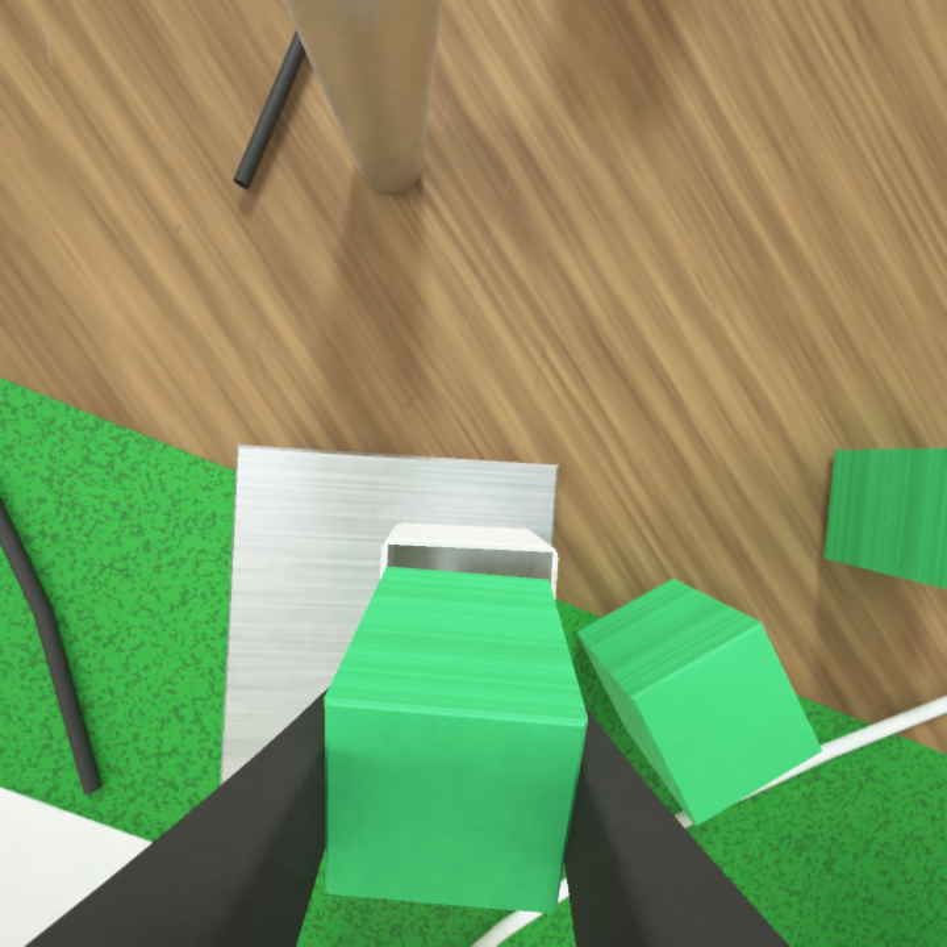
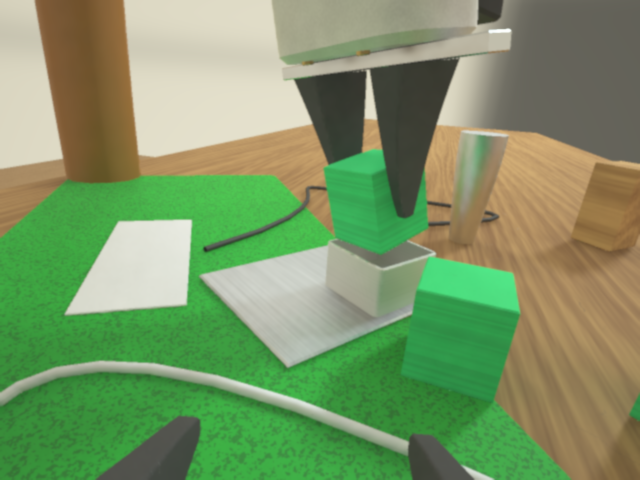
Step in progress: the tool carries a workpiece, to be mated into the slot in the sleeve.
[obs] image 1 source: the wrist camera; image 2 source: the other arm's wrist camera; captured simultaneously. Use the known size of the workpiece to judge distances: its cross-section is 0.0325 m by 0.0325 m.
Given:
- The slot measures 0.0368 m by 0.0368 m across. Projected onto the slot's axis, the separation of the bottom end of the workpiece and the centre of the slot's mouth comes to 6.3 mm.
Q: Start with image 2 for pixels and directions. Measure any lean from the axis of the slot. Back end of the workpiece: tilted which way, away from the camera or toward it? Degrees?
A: Toward the camera, 6°
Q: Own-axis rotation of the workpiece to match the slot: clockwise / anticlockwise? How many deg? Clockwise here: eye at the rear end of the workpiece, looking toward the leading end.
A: 0°
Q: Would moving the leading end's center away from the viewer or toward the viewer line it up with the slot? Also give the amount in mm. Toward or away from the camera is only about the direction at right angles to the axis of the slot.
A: 1 mm toward
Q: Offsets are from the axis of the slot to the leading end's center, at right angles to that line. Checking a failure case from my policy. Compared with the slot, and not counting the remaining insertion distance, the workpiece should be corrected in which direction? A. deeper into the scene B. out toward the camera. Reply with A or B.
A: B
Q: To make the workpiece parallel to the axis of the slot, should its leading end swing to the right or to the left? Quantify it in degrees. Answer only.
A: 13° left
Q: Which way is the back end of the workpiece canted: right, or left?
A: It's canted left.
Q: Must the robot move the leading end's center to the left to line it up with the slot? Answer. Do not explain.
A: no
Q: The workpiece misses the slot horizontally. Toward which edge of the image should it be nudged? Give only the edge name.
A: right
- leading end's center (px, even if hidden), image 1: (462, 642)
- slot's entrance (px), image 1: (466, 630)
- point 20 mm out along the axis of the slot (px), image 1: (474, 671)
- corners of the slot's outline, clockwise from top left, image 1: (388, 544), (553, 552), (542, 712), (378, 709)
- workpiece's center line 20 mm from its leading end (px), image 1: (456, 714)
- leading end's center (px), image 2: (380, 234)
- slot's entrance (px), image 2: (381, 246)
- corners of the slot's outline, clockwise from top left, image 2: (329, 241), (380, 229), (434, 252), (382, 268)
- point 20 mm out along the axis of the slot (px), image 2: (386, 208)
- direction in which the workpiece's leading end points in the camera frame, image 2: [0.17, 0.89, 0.43]
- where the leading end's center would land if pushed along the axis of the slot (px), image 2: (379, 246)
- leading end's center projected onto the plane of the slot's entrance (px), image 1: (460, 631)
